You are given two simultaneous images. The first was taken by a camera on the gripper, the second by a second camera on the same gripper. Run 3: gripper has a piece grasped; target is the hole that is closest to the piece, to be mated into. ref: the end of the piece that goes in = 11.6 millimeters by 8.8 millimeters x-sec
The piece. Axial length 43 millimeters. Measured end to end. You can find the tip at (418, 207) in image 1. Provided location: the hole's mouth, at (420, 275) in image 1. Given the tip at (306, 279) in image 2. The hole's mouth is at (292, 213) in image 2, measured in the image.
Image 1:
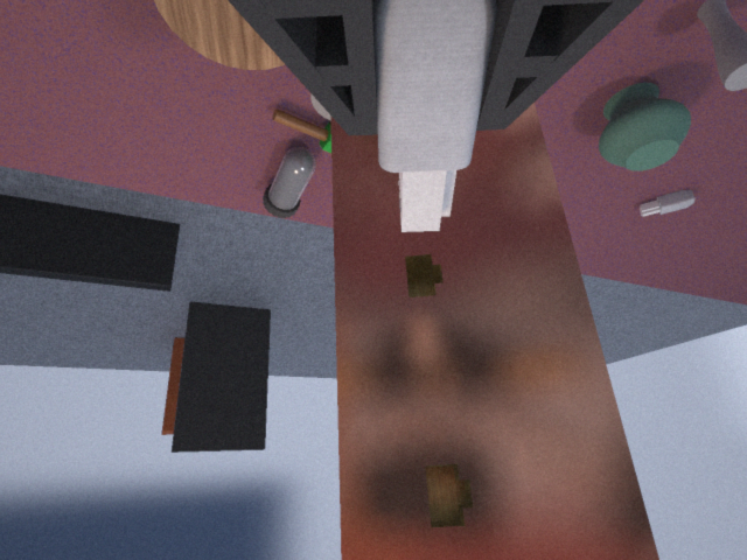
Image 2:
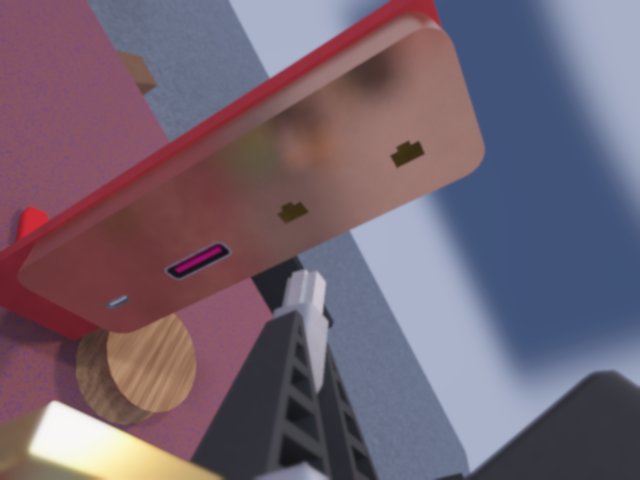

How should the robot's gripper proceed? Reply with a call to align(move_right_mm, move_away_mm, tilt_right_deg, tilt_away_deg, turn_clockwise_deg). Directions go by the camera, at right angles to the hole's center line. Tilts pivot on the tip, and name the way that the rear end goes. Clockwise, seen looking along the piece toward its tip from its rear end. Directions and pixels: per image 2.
align(-3.6, 1.6, 11, -1, -2)
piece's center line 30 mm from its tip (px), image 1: (427, 45)
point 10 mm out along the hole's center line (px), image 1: (419, 258)
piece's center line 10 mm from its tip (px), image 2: (303, 303)
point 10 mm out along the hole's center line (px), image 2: (293, 229)
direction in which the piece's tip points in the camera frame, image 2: [0.10, -0.71, 0.69]
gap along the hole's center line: 39 mm
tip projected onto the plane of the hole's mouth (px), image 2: (301, 209)
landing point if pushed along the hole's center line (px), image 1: (420, 289)

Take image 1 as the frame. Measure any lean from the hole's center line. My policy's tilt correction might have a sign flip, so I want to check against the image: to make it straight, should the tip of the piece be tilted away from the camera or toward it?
The tip should be tilted away from the camera.

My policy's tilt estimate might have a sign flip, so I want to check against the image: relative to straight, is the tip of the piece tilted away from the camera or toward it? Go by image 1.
The tip is tilted toward the camera.
